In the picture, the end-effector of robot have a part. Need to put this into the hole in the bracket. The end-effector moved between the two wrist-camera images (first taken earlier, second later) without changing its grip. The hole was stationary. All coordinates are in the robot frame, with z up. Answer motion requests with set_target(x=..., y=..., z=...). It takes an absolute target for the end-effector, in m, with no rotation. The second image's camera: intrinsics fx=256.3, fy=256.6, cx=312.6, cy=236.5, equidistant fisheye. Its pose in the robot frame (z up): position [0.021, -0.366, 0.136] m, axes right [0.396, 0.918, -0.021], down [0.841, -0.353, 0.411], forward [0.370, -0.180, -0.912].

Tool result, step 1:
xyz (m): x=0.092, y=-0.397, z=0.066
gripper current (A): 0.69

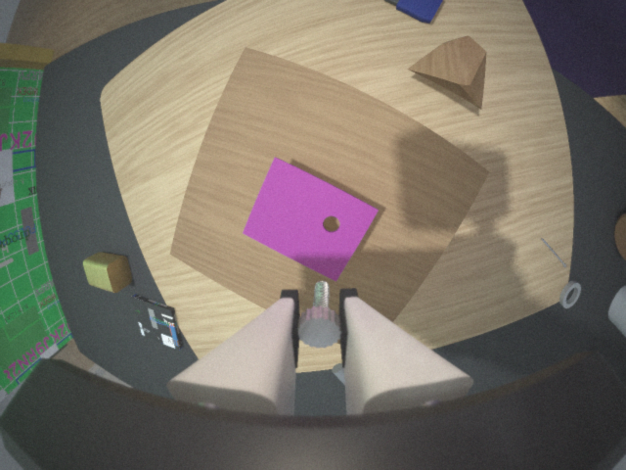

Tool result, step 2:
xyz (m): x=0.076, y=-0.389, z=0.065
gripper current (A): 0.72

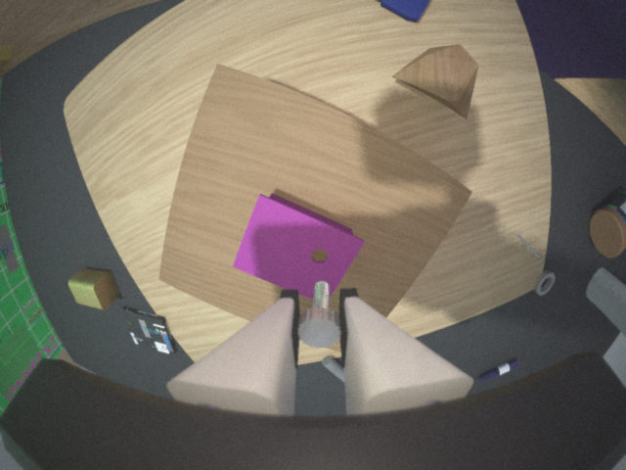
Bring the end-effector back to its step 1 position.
set_target(x=0.092, y=-0.397, z=0.066)
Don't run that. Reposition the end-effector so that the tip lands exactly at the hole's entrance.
set_target(x=0.069, y=-0.387, z=0.052)
